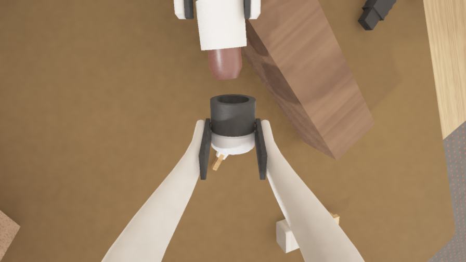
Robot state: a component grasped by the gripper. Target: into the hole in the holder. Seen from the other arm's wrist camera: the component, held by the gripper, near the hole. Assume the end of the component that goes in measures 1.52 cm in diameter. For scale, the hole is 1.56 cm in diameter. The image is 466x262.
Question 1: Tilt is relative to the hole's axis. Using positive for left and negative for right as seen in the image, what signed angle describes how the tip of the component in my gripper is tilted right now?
-5.2°
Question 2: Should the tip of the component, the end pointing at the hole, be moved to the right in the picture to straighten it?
No
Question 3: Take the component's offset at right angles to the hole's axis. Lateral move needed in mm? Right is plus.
3 mm
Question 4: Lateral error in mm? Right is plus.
-3 mm
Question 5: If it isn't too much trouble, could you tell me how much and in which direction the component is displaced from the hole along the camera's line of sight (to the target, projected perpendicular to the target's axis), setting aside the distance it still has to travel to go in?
5 mm away from the camera
